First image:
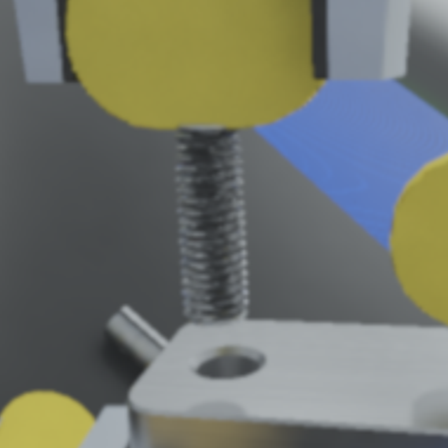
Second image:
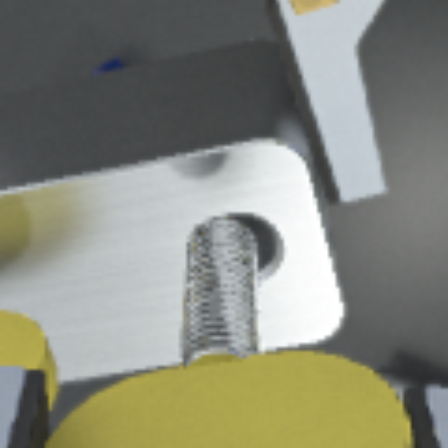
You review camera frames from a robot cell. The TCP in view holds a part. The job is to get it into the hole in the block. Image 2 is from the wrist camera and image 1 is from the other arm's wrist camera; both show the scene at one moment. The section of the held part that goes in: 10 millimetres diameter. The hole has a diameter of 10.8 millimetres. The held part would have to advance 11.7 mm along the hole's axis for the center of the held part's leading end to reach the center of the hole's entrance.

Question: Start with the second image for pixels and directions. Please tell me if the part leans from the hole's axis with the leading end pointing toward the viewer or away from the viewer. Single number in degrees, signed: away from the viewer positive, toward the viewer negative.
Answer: 1

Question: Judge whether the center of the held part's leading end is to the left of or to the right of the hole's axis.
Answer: Left

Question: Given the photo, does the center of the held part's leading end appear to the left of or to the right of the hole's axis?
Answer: Left

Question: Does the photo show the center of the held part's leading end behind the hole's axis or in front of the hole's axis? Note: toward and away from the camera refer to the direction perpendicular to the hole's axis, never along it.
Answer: In front

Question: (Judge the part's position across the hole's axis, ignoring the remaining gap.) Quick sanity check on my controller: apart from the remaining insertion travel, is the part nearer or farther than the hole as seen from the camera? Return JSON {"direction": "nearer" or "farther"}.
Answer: {"direction": "nearer"}

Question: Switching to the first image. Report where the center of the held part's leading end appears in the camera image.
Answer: (216, 315)

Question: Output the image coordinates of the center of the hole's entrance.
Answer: (227, 361)

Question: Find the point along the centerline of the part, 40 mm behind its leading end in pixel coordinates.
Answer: (203, 53)

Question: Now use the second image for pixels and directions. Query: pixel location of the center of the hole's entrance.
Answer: (241, 249)

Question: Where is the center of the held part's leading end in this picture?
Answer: (221, 244)

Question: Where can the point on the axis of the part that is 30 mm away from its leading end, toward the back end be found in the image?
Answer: (221, 384)

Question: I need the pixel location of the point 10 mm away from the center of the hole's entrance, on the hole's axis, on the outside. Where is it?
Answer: (242, 287)

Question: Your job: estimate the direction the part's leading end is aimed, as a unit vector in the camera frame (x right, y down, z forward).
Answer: [0.13, -0.33, 0.94]

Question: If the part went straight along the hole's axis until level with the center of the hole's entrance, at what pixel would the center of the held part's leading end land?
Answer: (221, 202)

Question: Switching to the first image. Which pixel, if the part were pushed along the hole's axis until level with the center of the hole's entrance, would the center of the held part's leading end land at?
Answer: (219, 386)

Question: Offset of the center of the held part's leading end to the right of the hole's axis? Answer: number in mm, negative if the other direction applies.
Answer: -1.5

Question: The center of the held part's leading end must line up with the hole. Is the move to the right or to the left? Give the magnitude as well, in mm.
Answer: Right, 1.5 mm

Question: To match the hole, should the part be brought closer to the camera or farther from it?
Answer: Farther
